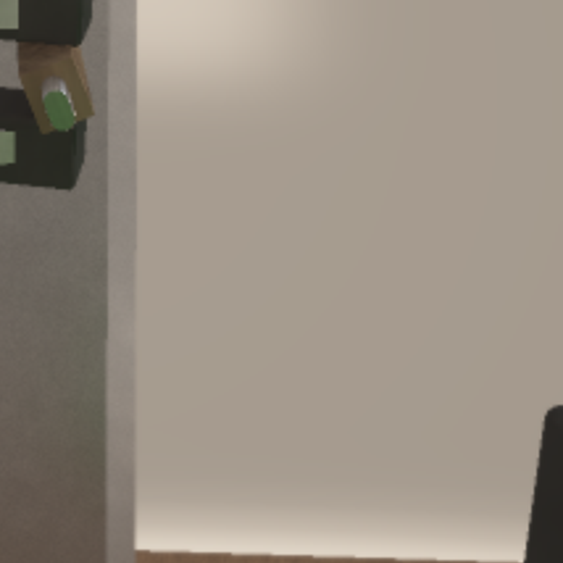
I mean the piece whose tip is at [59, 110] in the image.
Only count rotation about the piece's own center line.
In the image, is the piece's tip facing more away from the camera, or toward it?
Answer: toward

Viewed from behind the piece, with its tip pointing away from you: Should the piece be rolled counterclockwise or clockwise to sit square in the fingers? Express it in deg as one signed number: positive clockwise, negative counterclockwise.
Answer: -23
